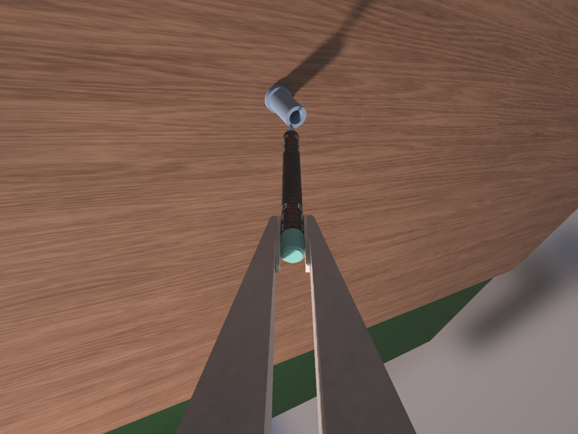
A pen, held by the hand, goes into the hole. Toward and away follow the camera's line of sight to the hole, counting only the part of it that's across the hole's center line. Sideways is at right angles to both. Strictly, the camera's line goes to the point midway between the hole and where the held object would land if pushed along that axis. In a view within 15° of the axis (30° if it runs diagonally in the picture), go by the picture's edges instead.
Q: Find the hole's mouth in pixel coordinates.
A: (296, 117)
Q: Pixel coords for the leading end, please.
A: (290, 123)
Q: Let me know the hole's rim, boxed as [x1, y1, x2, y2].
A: [289, 110, 302, 124]
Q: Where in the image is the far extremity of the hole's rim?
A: (300, 121)
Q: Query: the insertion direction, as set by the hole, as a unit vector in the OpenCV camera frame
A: [-0.44, -0.65, 0.62]
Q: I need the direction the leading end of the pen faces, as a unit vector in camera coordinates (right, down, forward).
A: [0.00, -0.65, 0.76]
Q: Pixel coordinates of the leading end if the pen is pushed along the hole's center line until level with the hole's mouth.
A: (287, 120)
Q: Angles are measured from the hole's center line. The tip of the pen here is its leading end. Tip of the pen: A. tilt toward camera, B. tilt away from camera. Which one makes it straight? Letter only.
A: A
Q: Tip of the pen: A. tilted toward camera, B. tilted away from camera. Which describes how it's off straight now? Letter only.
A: B
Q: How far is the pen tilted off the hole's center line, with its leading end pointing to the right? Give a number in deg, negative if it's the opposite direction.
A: 16
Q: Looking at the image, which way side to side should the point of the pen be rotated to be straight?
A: Left
